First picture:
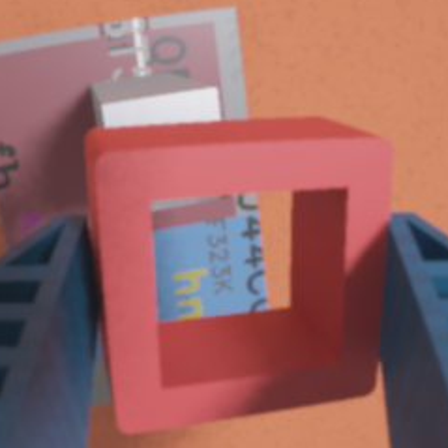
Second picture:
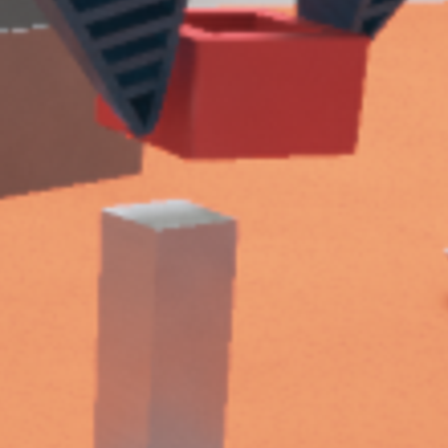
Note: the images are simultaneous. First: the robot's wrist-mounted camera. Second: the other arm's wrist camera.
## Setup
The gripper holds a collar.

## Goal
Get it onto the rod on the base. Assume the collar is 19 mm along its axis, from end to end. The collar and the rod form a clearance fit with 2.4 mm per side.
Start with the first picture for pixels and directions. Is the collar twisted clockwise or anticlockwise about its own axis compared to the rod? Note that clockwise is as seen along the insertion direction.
clockwise
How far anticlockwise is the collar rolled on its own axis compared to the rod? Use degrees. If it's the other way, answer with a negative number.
-6
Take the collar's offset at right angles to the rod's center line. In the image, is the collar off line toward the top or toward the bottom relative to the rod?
Toward the bottom
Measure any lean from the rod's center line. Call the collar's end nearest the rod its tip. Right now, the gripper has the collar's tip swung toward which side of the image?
Left
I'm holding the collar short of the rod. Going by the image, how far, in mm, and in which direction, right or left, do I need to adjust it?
4.1 mm, left
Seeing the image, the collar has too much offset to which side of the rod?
The right
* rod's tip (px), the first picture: (167, 152)
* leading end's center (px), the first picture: (213, 240)
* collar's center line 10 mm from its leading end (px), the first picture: (233, 264)
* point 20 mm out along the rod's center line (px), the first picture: (189, 177)
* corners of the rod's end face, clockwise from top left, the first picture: (101, 105), (216, 87), (229, 197), (119, 216)
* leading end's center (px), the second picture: (223, 138)
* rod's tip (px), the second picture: (169, 213)
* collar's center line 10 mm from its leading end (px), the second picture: (229, 77)
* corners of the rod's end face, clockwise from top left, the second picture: (100, 208), (180, 198), (238, 219), (157, 229)
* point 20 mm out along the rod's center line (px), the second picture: (175, 97)
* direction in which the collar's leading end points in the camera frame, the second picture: [-0.07, 0.90, 0.43]
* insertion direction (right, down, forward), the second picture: [-0.03, 0.90, 0.44]
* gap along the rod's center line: 14.8 mm
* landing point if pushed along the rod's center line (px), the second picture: (218, 224)
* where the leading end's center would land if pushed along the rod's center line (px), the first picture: (194, 214)
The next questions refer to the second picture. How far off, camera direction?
6.7 mm too close to the camera.
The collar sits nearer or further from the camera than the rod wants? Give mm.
Nearer, 6.7 mm.
